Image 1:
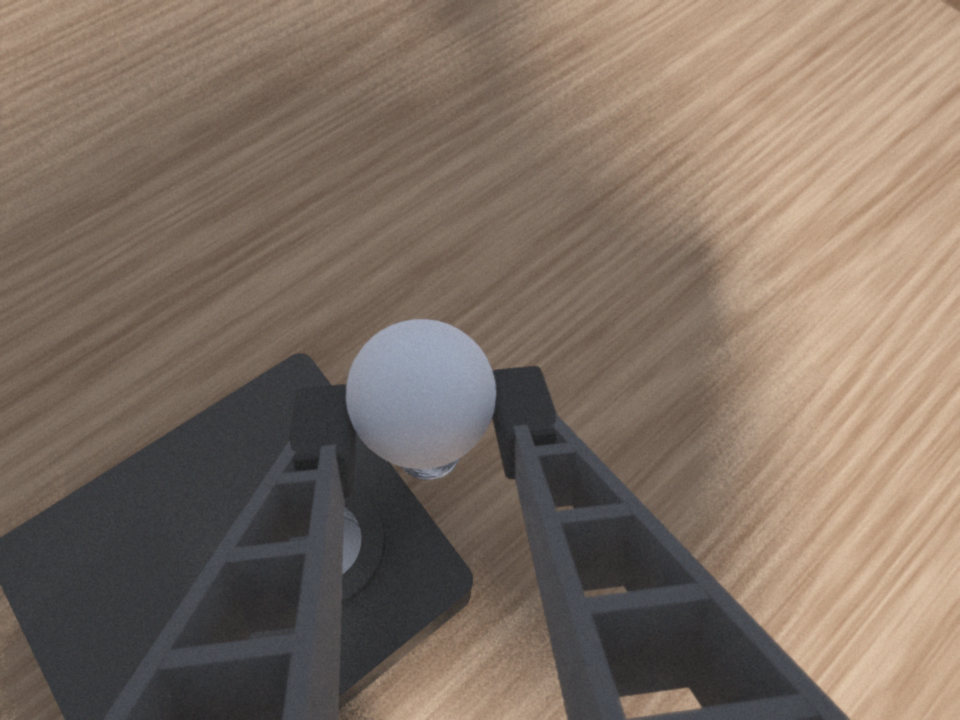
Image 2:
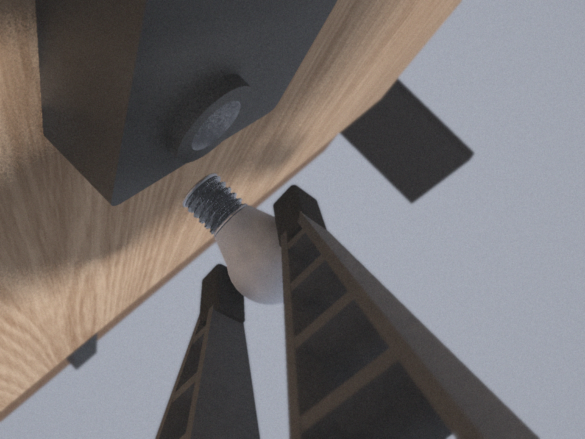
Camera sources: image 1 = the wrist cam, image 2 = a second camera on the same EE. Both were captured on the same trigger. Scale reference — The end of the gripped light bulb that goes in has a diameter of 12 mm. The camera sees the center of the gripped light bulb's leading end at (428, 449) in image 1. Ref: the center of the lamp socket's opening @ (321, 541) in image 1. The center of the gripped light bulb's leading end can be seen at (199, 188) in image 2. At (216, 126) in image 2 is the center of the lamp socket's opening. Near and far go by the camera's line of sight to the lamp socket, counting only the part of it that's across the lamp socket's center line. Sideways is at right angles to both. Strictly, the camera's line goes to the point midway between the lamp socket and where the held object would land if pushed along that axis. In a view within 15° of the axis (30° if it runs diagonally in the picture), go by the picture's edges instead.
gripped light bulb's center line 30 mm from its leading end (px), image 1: (420, 381)
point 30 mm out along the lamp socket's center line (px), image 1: (282, 495)
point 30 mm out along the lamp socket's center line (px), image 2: (319, 229)
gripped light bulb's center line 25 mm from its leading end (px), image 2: (269, 259)
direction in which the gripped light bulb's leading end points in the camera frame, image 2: [-0.71, -0.70, 0.05]
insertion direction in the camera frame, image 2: [-0.70, -0.71, 0.05]
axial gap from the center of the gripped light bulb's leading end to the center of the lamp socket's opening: 2 mm
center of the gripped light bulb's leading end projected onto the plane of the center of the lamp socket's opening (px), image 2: (194, 184)
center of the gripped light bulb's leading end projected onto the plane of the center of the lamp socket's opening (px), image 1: (428, 452)
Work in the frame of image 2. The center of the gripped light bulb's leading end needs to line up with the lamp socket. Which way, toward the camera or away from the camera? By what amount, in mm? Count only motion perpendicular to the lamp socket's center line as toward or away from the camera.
toward, 20 mm
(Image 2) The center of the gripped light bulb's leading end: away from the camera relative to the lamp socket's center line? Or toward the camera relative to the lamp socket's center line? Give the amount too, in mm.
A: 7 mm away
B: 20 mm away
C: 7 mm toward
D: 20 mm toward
B
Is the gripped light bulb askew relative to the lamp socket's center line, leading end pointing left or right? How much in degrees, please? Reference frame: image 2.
0 degrees
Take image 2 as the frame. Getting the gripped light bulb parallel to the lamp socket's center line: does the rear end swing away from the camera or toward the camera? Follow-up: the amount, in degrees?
0 degrees
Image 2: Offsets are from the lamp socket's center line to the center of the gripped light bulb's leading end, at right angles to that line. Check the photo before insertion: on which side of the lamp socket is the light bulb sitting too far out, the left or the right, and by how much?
The left, 13 mm
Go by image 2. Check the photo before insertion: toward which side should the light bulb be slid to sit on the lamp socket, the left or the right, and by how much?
The right, 13 mm
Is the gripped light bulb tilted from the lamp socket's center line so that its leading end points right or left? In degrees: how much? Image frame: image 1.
0 degrees
